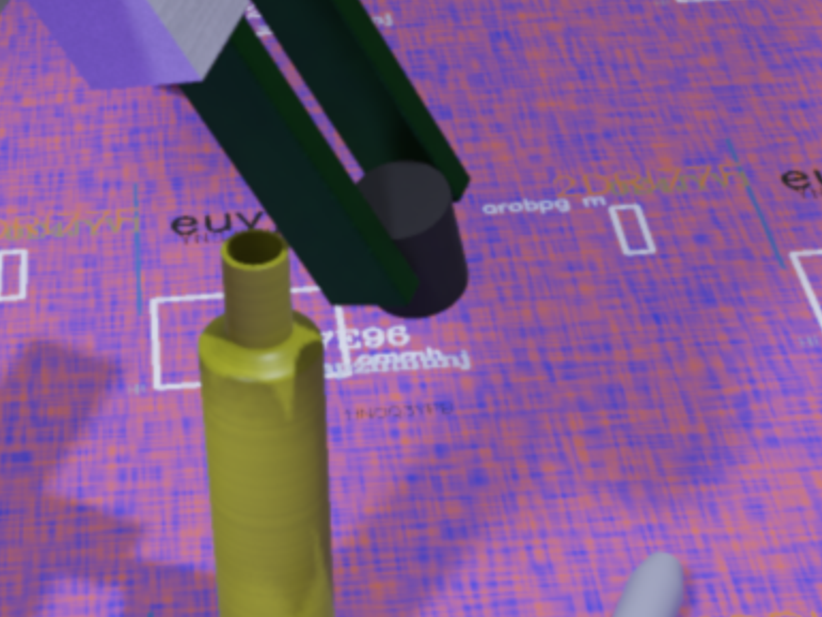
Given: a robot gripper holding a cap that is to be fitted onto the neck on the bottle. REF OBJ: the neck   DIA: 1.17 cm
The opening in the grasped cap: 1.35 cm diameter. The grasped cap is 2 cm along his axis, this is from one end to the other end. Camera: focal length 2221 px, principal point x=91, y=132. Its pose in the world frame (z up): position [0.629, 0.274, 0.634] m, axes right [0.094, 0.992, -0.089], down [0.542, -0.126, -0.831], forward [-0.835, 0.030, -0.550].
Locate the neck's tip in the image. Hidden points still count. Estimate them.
x=254, y=248

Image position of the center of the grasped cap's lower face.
x=418, y=281

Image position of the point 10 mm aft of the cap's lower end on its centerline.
x=408, y=240

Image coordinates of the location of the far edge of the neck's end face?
x=254, y=227

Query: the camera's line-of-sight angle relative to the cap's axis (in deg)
41°

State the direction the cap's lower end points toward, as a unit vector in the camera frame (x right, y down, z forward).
[0.27, 0.69, 0.68]

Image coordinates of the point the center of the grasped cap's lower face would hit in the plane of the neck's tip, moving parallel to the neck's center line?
x=419, y=296

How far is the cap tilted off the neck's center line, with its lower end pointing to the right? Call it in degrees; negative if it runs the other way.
10

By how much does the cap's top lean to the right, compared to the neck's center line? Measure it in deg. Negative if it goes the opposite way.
-10

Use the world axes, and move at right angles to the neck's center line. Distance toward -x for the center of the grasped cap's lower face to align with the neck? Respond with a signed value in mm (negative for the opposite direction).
18.7

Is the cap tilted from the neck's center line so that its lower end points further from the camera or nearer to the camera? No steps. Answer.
Further

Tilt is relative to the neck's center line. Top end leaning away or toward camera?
toward

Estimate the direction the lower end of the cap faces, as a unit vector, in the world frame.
[-0.17, 0.20, -0.97]

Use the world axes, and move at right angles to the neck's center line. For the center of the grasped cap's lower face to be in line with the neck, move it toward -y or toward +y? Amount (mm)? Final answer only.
-y, 24.1 mm

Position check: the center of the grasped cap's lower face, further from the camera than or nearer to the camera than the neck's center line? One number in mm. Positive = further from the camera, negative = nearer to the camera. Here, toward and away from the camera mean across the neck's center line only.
-14.6

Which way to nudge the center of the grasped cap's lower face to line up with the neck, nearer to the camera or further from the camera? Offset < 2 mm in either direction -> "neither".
Further
